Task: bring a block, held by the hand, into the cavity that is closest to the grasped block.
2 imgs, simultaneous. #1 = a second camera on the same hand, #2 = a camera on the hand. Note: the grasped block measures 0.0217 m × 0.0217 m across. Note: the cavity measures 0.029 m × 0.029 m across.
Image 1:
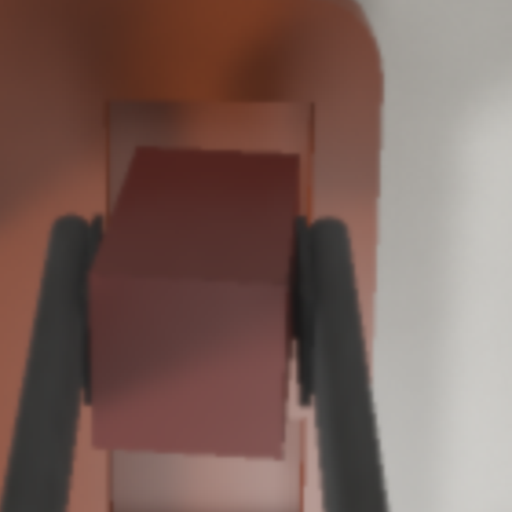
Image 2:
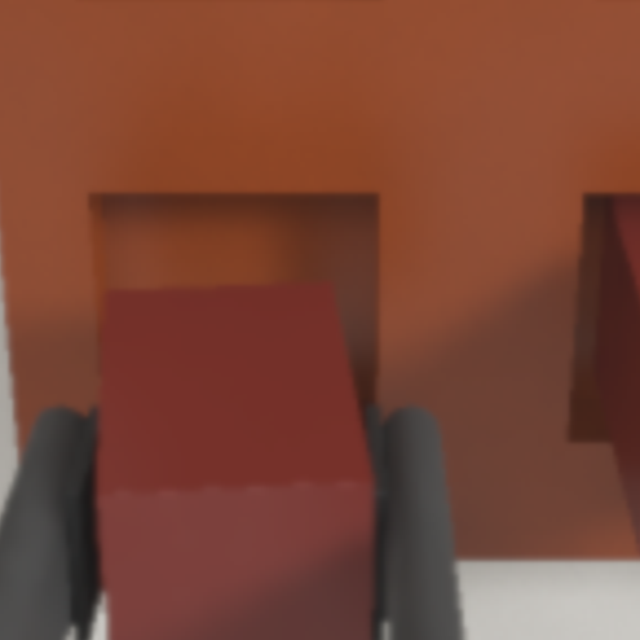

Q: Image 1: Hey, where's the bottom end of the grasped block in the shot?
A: (217, 225)
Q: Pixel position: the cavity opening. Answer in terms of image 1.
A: (209, 198)
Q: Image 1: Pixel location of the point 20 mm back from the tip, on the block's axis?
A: (202, 297)
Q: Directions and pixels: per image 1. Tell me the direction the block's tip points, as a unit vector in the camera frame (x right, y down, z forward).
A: [0.09, -0.25, 0.96]
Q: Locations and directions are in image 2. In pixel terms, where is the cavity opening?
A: (237, 321)
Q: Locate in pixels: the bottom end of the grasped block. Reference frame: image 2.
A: (221, 384)
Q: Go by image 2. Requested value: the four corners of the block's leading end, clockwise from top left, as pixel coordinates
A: (103, 290), (331, 281), (331, 473), (115, 483)
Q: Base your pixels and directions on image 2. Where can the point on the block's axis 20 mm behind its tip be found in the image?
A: (230, 492)
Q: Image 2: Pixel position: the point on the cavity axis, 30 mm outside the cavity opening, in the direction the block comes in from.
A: (222, 474)
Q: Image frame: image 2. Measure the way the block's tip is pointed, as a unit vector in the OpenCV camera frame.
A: [-0.09, -0.46, 0.88]
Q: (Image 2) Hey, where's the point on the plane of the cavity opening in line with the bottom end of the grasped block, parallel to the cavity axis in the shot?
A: (227, 331)
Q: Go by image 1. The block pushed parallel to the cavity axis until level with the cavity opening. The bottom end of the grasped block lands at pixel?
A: (217, 190)
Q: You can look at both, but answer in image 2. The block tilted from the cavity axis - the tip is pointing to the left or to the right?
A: Left
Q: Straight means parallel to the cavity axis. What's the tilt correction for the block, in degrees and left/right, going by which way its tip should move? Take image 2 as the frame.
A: 5.2° right
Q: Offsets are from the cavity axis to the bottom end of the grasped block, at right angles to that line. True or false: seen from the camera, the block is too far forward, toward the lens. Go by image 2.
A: False
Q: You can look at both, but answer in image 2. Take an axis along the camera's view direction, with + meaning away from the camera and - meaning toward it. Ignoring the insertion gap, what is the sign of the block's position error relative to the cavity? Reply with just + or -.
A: +
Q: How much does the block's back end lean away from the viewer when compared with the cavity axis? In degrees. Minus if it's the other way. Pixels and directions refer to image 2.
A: -0.8
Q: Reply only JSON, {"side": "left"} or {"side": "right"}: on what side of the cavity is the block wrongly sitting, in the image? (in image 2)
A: {"side": "left"}
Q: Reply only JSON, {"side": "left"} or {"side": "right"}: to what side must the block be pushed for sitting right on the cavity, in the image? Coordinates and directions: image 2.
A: {"side": "right"}
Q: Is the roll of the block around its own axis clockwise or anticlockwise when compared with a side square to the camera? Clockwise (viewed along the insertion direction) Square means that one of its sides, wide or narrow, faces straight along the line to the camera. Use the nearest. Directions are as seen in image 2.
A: Clockwise
